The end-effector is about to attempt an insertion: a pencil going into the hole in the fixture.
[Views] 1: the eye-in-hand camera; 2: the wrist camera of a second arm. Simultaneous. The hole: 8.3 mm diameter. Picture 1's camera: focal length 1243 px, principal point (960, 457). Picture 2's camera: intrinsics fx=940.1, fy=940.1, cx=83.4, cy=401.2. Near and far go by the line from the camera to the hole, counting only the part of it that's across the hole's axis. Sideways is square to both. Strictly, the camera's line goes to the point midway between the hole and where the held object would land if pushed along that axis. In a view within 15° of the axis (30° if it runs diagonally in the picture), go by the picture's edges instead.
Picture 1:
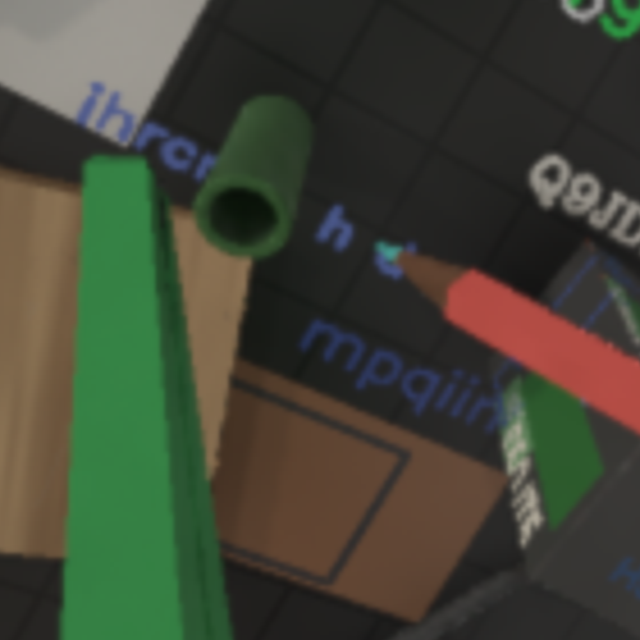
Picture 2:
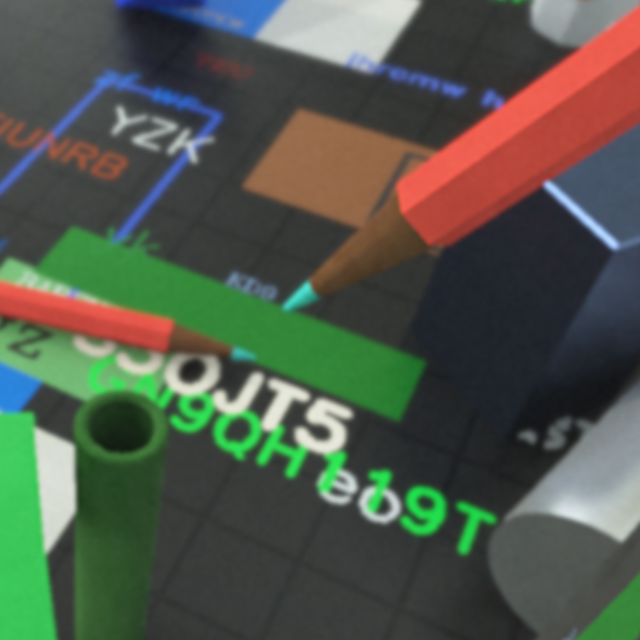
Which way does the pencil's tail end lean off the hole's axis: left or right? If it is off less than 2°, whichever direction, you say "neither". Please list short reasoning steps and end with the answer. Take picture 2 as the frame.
Leading end at (286, 308)
30 mm back along its center line: (534, 138)
If it were straight, that would be at (347, 58)
The difference has a component of 207.1 px right
At about 12.11 px/mm, that's 207.1 / 12.11 = 17.1 mm
Its tail end leans asin(17.1 / 30) = 35° that way, so its leading end points left
=> Right
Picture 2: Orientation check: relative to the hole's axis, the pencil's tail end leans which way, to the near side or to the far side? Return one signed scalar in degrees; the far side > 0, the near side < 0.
-1
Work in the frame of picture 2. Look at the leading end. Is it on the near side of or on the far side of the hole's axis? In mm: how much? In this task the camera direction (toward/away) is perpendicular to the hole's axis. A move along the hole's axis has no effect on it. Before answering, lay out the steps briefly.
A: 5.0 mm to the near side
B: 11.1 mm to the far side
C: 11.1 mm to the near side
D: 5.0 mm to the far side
Picture 2: leading end at (286, 308), hole at (121, 424)
Picture 1: leading end at (380, 246), hole at (243, 218)
Let g be the gap along the axis, d the offset away from picture 2's camera, and s the offset to the right in picture 2
s ≈ 16.7 mm
In picture 2 it looks 13.6 mm out along the axis: 0.61 g + 0.79 d - 0.09 s = 13.6
In picture 1 it looks -2.7 mm out along the axis: 0.28 g - 0.94 d - 0.19 s = -2.7
Solving: g = 18.3 mm, d = 5.0 mm
=> D
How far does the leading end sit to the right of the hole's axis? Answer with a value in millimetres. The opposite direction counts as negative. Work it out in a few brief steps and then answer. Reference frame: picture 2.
Leading end at (286, 308), hole at (121, 424)
Gap along the axis ≈ 18.5 mm
Pushed straight in, it lands at (260, 413)
Its miss has a component of 135.5 px right
Scale that way ≈ 8.13 px/mm
Offset = 135.5 / 8.13 = 16.7 mm
=> 16.7
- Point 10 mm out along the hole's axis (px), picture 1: (235, 238)
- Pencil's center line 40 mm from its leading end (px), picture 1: (590, 367)
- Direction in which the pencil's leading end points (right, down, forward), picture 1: [-0.81, -0.43, 0.41]
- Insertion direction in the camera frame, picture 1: [-0.38, -0.42, 0.82]
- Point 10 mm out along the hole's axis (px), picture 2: (124, 371)
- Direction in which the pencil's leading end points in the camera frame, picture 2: [-0.56, 0.42, 0.71]
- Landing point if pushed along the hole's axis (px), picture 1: (381, 209)
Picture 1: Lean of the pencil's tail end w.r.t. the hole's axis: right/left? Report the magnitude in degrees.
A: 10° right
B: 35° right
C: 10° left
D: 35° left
B
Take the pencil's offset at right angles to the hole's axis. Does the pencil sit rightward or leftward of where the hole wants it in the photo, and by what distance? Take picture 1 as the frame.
Rightward, 16.4 mm
